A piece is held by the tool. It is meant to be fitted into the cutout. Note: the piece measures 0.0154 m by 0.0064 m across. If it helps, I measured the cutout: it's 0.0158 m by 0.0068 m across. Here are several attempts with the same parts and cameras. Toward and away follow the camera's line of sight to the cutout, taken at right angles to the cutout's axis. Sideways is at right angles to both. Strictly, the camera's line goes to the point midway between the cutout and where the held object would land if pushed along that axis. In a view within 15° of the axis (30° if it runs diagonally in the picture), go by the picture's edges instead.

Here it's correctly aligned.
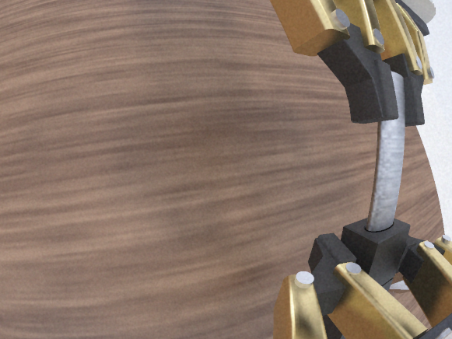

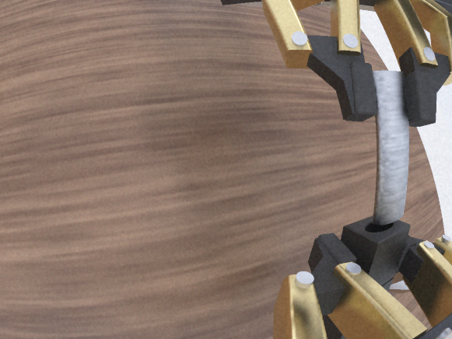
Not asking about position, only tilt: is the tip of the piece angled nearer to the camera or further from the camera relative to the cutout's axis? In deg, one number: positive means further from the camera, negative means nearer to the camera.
8
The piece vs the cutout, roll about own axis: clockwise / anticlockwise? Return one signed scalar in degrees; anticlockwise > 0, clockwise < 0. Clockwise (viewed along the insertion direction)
-13
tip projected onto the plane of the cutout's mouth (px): (387, 221)

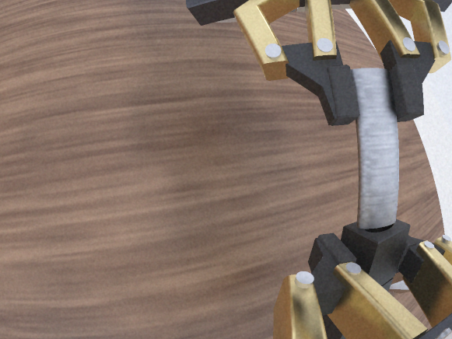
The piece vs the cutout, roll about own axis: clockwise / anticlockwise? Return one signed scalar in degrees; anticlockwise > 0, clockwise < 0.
-27
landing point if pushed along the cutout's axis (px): (376, 226)
